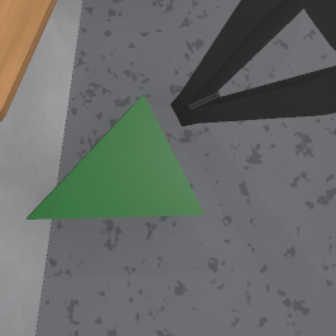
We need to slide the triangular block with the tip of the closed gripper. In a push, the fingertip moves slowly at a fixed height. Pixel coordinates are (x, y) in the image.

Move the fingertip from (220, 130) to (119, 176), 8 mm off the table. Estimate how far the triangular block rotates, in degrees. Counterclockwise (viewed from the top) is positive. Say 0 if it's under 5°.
0
